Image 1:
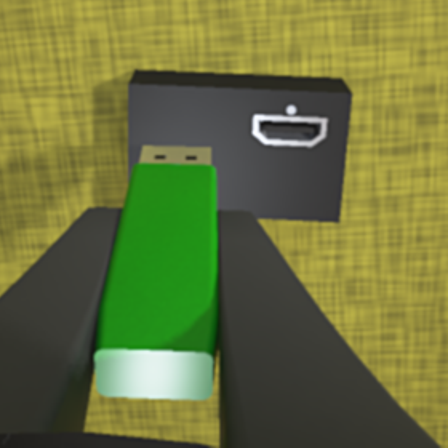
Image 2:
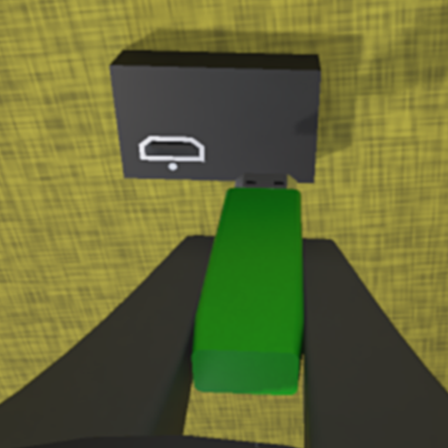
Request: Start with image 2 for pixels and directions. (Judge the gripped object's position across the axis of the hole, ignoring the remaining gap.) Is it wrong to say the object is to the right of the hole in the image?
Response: No

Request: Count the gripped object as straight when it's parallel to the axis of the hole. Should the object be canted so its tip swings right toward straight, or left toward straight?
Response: Left

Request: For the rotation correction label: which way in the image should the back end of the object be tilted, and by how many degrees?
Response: Right, 2.2°

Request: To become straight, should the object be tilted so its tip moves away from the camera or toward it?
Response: It should be tilted so its tip moves toward the camera.

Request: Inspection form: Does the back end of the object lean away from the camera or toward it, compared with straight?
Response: The back end leans 4.8° toward the camera.
